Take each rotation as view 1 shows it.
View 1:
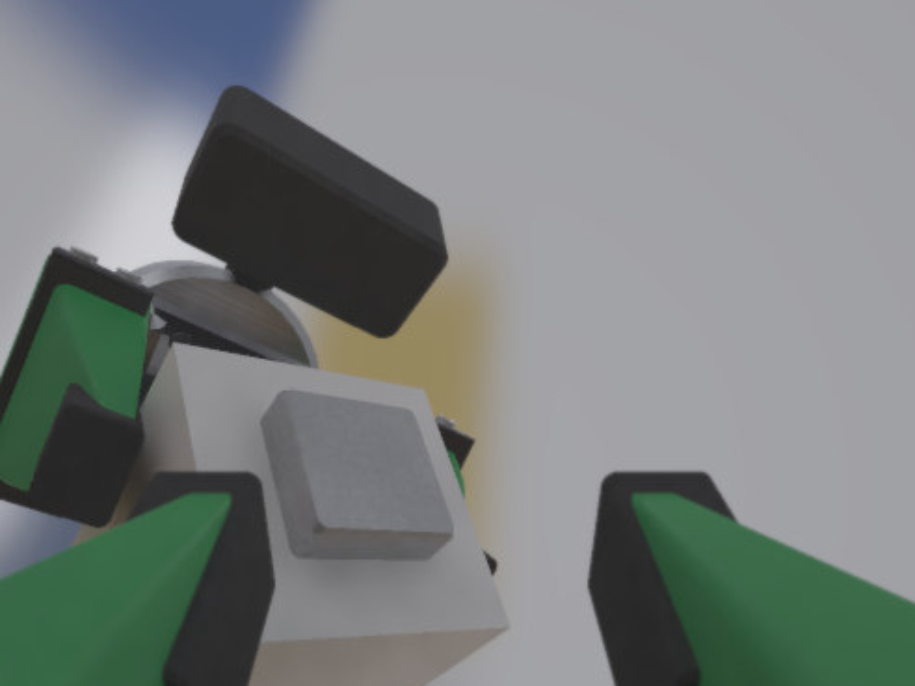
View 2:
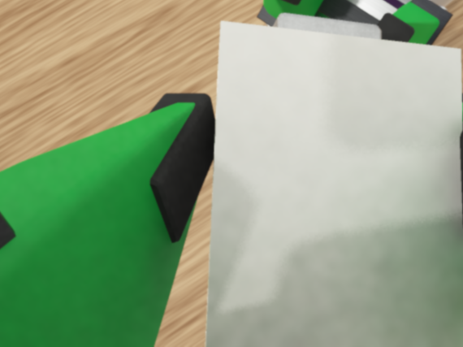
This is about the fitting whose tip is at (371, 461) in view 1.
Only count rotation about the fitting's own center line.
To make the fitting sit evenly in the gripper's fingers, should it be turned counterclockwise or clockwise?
clockwise
